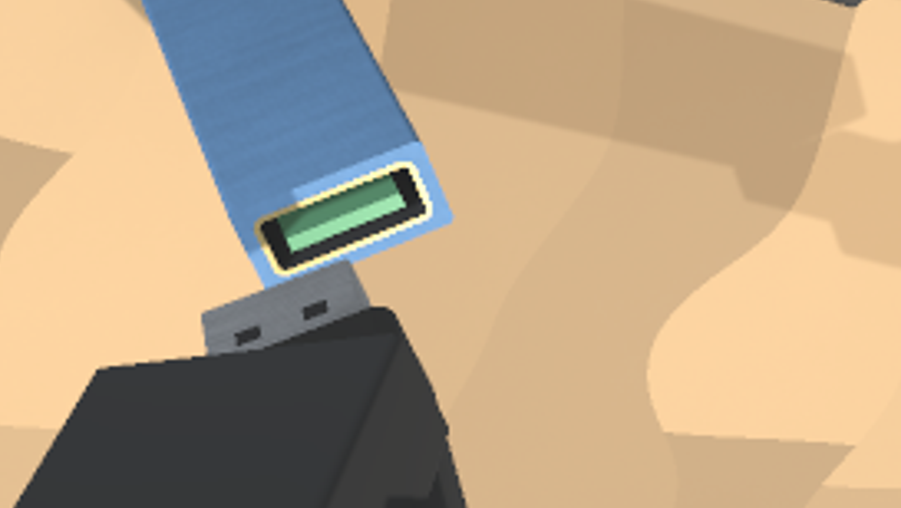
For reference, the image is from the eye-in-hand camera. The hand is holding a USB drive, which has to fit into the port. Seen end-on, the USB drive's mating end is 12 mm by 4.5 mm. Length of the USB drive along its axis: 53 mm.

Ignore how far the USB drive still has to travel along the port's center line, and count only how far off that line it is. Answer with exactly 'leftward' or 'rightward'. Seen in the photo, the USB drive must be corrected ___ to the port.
rightward

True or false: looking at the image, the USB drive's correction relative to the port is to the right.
True

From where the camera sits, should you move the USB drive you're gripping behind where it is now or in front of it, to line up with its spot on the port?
In front

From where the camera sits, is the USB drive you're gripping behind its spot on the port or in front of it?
Behind

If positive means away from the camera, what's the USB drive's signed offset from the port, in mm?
+2.5 mm

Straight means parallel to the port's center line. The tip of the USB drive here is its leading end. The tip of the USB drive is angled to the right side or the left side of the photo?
It is angled to the right side.

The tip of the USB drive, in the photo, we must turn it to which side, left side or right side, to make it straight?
left
